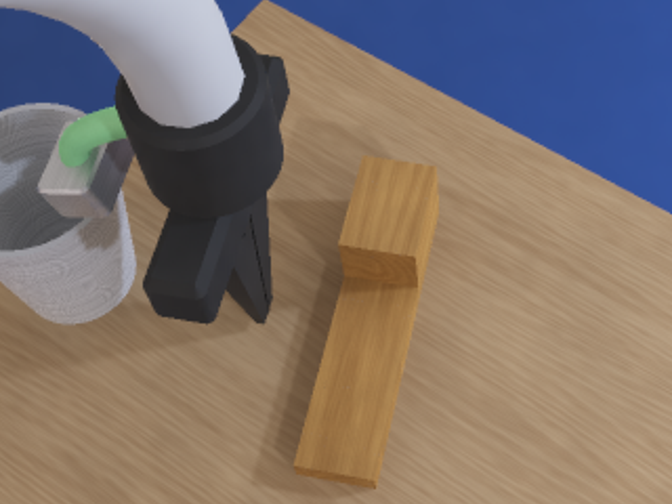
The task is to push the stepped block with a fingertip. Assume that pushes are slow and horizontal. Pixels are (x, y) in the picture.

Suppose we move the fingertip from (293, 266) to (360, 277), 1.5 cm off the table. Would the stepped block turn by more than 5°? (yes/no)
no

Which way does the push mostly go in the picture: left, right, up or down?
right
